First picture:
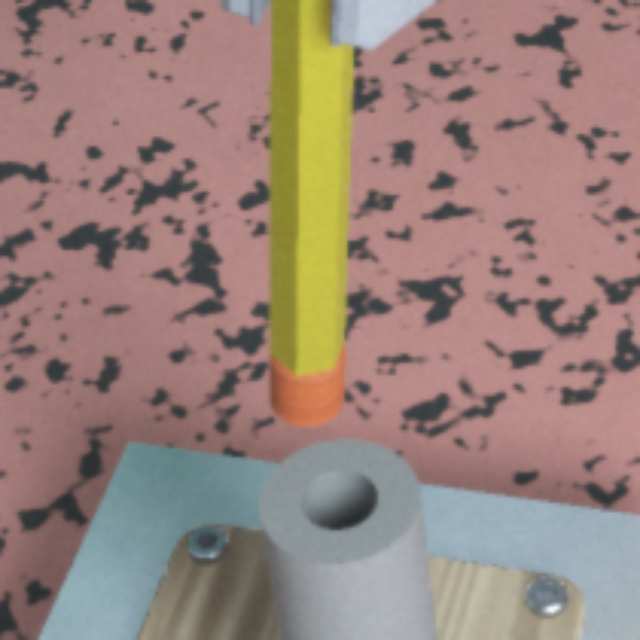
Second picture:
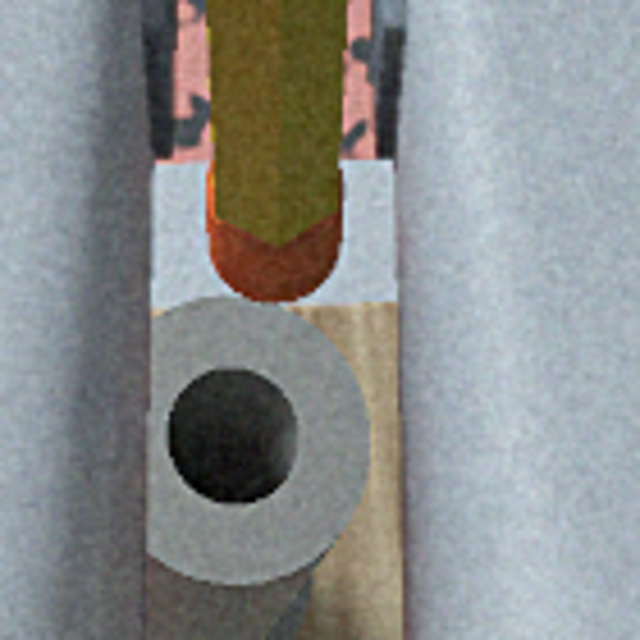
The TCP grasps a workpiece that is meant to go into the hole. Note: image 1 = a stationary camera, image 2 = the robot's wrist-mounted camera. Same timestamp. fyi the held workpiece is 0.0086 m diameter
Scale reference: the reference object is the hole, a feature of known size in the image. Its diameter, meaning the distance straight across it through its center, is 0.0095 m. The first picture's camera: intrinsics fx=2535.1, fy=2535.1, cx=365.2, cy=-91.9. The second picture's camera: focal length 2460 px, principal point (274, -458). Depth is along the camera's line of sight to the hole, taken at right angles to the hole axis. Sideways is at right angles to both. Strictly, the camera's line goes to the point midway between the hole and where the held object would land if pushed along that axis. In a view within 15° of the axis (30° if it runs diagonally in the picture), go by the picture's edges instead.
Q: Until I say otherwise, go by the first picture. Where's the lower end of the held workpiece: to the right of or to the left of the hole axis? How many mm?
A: left, 2.2 mm
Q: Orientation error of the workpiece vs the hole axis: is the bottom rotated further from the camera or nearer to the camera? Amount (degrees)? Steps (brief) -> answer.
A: If it were straight, the workpiece would be seen about 44° from end-on
It's seen about 37° from end-on
Its back end leans 44 - 37 = 7° nearer to the camera, so its bottom points further from the camera
Answer: further, 7°
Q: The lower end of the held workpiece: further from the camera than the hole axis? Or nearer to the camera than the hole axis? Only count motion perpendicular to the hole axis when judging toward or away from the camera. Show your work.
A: The first picture: bottom at (306, 401), hole at (339, 499)
The second picture: bottom at (274, 245), hole at (233, 435)
Let g be the gap along the axis, d the offset away from the first picture's camera, and s the offset to the right in the first picture
s ≈ -2.2 mm
In the first picture it looks 11.5 mm out along the axis: 0.67 g + 0.74 d = 11.5
In the second picture it looks 11.4 mm out along the axis: 0.29 g - 0.57 d - 0.77 s = 11.4
Solving: g = 23.0 mm, d = -5.3 mm
Answer: nearer
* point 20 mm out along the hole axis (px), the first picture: (322, 384)
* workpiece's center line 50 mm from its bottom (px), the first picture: (311, 99)
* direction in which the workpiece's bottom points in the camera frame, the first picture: [-0.03, 0.75, 0.66]
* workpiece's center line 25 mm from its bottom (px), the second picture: (274, 68)
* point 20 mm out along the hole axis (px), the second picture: (275, 351)
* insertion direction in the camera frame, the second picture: [-0.15, 0.56, 0.81]
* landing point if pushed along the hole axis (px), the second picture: (226, 351)
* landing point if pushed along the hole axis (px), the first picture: (326, 536)
